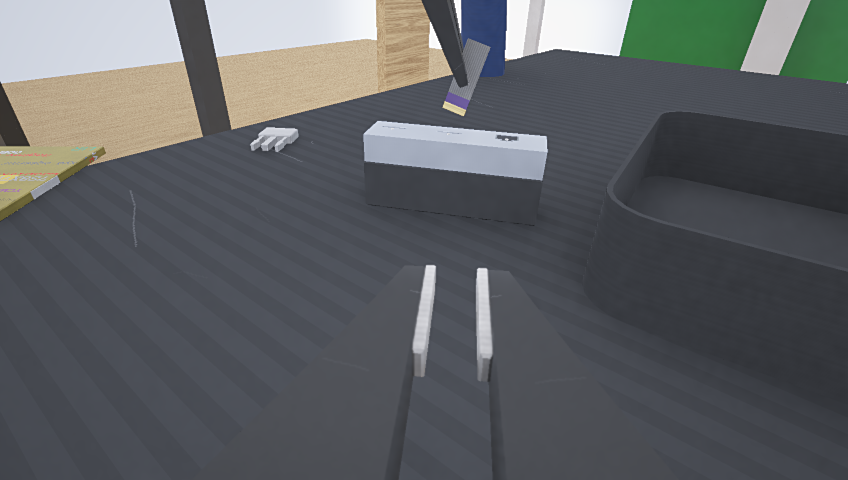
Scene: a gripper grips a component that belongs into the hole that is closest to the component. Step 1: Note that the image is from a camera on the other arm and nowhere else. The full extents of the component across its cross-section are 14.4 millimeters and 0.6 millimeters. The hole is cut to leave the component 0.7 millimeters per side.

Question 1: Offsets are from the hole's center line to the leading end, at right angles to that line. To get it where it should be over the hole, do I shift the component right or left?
left
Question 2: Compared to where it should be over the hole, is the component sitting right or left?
right
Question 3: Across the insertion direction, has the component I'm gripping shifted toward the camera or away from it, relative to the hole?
It has shifted away from the camera.
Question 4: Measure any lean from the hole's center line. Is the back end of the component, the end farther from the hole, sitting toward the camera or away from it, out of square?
Away from it
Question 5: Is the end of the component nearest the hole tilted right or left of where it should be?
left
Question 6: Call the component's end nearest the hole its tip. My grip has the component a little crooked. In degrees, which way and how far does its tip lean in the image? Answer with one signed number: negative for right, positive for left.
18°
